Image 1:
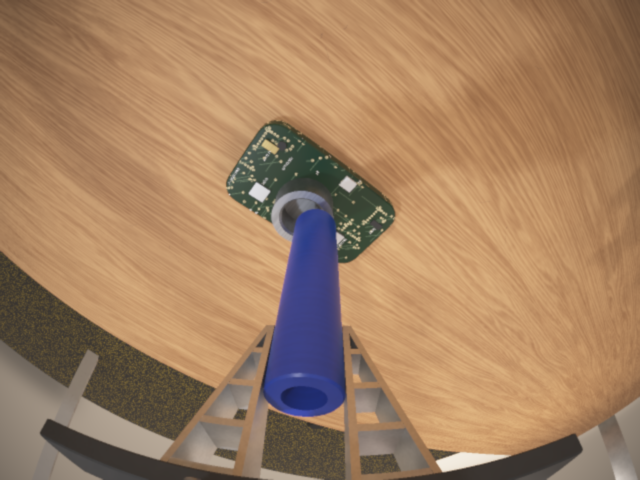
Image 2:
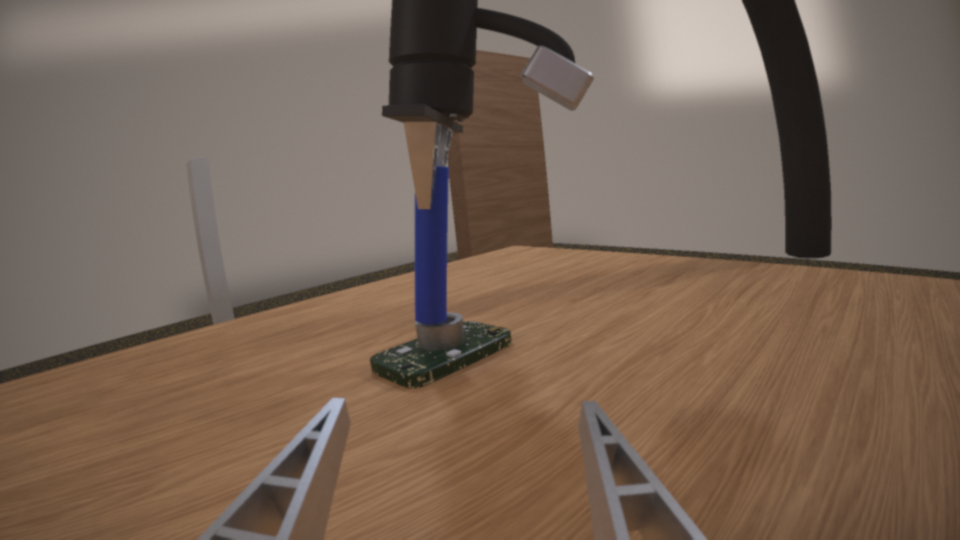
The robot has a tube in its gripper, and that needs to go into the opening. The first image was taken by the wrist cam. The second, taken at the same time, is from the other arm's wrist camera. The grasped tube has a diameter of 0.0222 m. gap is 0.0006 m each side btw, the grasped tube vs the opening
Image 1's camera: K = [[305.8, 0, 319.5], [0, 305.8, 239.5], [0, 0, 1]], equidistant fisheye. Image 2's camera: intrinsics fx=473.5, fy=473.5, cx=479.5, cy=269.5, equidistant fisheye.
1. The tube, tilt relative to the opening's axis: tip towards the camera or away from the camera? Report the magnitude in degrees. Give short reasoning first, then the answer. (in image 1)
Tip at (315, 227)
50 mm back along its center line: (311, 281)
If it were straight, that would be at (311, 294)
The difference has a component of 11.4 px towards the camera
At about 1.73 px/mm, that's 11.4 / 1.73 = 6.6 mm
Its back end leans asin(6.6 / 50) = 8° that way, so its tip points away from the camera
Answer: 8° away
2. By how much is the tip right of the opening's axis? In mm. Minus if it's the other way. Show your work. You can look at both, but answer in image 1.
Tip at (315, 227), opening at (302, 218)
Gap along the axis ≈ 3.1 mm
Pushed straight in, it lands at (315, 224)
Its miss has a component of 13.9 px right
Scale that way ≈ 1.82 px/mm
Offset = 13.9 / 1.82 = 7.6 mm
Answer: +7.6
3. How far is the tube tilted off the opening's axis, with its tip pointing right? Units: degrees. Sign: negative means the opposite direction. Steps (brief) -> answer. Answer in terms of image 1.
Tip at (315, 227)
50 mm back along its center line: (311, 281)
If it were straight, that would be at (311, 294)
The difference has a component of 1.2 px left
At about 2.44 px/mm, that's 1.2 / 2.44 = 0.5 mm
Its back end leans asin(0.5 / 50) = 1° that way, so its tip points right
Answer: +1
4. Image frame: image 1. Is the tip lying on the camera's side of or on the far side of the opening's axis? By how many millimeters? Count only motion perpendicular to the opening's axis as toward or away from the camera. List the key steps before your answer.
Image 1: tip at (315, 227), opening at (302, 218)
Image 2: tip at (430, 319), opening at (438, 319)
Let g be the gap along the axis, d the offset away from image 1's camera, and s the offset to the right in image 1
s ≈ 7.7 mm
In image 1 it looks 3.8 mm out along the axis: 0.53 g + 0.85 d - 0.04 s = 3.8
In image 2 it looks 1.1 mm out along the axis: 0.96 g + 0.1 d - 0.27 s = 1.1
Solving: g = 3.0 mm, d = 3.0 mm
Answer: 3.0 mm to the far side
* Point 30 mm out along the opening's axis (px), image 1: (297, 252)
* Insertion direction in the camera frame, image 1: [0.02, -0.58, 0.81]
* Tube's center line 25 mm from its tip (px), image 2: (430, 284)
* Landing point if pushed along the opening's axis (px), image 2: (431, 323)
